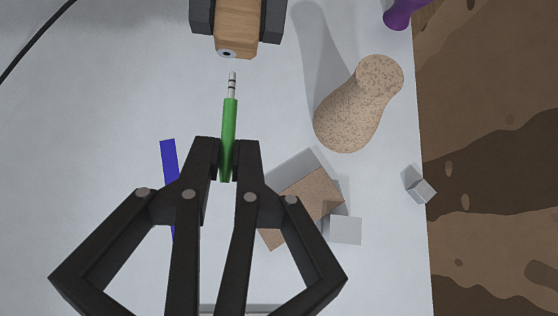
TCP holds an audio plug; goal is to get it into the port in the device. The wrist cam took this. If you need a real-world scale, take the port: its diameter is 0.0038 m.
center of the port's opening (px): (226, 53)
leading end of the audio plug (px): (232, 72)
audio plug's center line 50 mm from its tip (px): (225, 174)
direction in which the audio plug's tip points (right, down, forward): [0.05, -0.99, 0.11]
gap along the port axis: 9 mm
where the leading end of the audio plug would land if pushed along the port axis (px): (234, 54)

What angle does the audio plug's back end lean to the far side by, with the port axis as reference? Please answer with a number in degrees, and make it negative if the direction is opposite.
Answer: 0
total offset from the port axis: 4 mm
